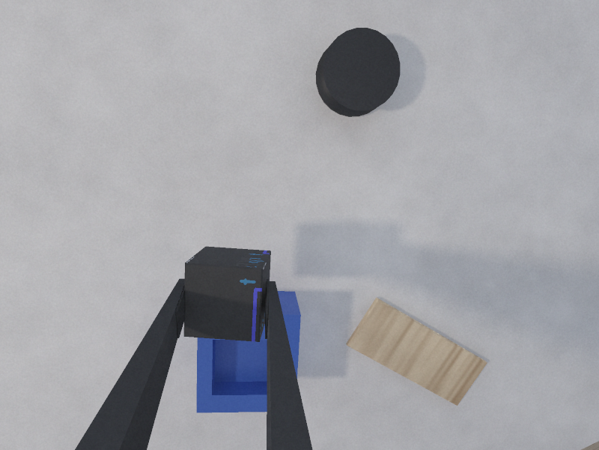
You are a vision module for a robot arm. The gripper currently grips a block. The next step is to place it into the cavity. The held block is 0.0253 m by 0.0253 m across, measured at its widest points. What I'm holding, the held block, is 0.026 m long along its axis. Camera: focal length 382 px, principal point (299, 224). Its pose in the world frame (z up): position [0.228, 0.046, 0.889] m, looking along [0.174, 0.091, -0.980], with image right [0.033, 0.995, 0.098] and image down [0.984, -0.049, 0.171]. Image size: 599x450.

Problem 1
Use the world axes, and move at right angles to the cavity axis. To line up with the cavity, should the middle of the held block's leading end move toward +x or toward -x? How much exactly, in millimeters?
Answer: +x, 44 mm
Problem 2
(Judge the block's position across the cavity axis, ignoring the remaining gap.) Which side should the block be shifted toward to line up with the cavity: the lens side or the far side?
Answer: the far side
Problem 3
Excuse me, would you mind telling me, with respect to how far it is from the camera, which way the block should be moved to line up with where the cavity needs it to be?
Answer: Farther from the camera
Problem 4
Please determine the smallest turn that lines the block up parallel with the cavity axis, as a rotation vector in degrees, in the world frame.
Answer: [-7, 1, 0]
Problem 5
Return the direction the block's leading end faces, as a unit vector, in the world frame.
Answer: [0.02, 0.13, -0.99]
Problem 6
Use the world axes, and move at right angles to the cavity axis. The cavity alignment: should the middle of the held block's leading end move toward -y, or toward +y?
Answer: -y
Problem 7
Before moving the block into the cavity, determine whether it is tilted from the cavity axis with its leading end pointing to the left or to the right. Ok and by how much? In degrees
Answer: right, 7.3°
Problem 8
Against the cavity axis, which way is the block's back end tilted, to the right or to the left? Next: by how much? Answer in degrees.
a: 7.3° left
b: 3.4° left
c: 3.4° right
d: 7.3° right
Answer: a
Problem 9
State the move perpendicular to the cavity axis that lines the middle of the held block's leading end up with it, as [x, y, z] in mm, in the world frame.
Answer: [43.8, -1.0, 0.0]
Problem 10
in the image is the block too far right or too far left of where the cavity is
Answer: too far left
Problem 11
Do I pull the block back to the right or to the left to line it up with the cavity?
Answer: right
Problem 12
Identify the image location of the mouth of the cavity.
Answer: (242, 367)
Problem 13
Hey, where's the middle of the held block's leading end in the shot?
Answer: (237, 279)
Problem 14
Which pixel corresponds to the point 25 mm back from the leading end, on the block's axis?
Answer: (222, 302)
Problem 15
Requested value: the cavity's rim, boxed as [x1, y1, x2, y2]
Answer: [211, 339, 273, 395]
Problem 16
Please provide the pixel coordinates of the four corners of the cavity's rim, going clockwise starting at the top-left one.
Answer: (212, 339), (273, 340), (271, 394), (211, 395)
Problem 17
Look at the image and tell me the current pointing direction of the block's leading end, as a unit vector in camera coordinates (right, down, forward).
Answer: [0.03, -0.16, 0.99]
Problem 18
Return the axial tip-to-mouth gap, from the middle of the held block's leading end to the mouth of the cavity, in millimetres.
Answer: 11 mm
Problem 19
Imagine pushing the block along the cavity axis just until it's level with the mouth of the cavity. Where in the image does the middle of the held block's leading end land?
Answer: (239, 271)
